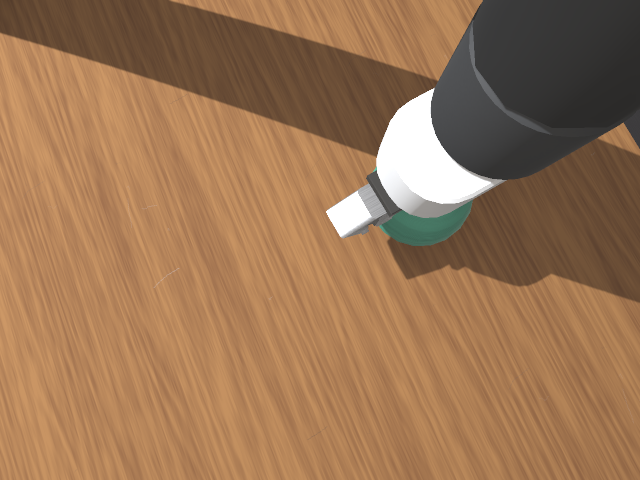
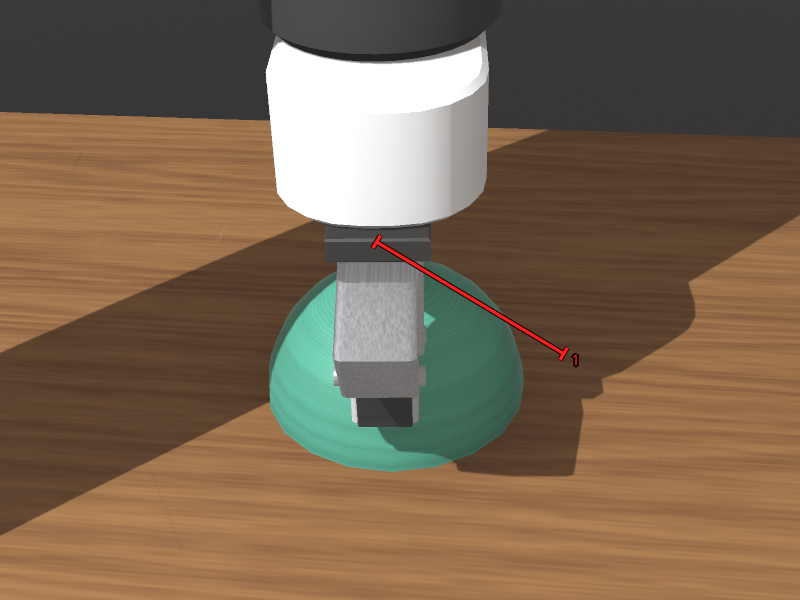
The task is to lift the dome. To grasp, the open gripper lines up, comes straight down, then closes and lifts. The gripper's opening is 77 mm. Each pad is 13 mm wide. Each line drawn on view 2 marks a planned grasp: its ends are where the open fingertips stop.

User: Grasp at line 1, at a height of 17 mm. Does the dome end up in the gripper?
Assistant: No

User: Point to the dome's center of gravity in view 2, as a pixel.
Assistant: (394, 345)
